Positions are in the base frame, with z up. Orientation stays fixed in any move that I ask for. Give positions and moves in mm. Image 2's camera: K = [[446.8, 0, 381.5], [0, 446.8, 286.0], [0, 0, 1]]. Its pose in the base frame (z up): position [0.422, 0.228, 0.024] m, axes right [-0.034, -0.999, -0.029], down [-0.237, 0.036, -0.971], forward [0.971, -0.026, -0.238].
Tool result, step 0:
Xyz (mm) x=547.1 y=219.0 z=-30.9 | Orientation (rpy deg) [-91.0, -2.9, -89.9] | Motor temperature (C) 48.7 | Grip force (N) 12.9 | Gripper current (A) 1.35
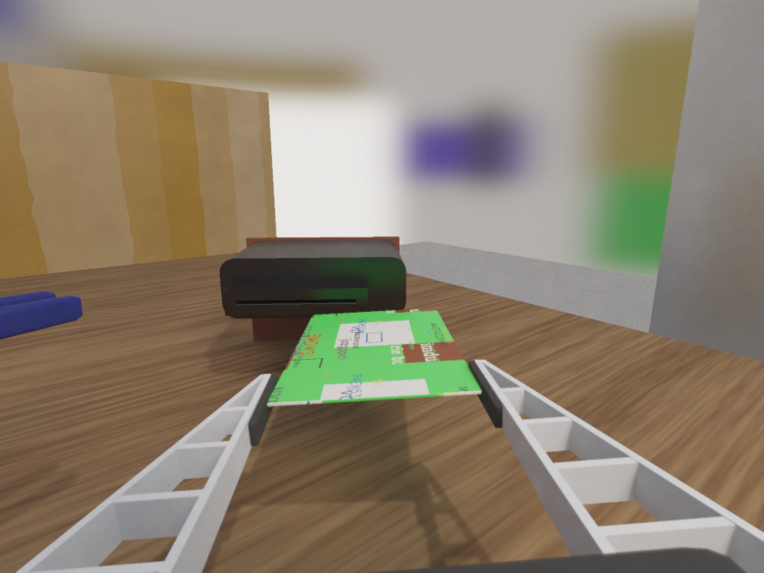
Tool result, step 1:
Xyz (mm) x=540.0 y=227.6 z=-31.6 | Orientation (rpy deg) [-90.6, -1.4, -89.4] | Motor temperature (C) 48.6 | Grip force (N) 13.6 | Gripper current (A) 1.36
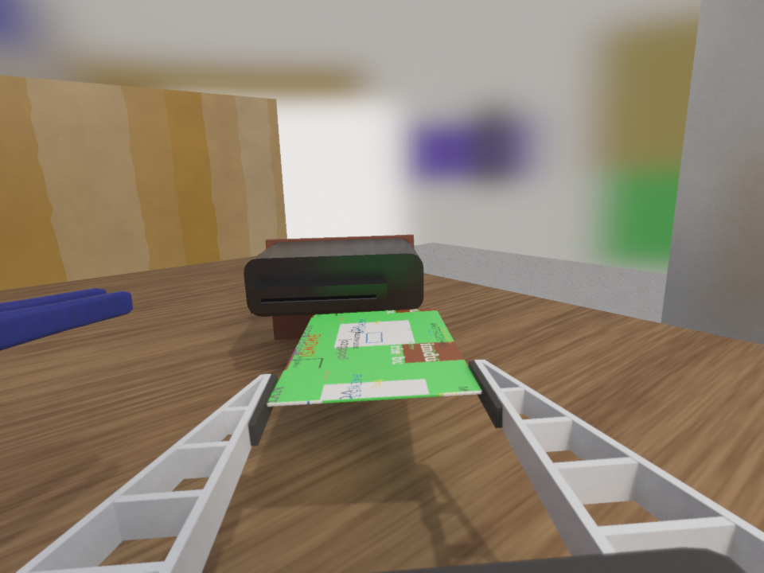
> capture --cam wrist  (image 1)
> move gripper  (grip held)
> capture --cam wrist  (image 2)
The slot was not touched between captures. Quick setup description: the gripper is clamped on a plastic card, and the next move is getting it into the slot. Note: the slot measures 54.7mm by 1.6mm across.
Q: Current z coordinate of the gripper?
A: -31.6
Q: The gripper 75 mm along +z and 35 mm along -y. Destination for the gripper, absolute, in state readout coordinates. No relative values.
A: x=540.0 y=192.6 z=43.4
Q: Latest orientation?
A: [-90.6, -1.4, -89.4]
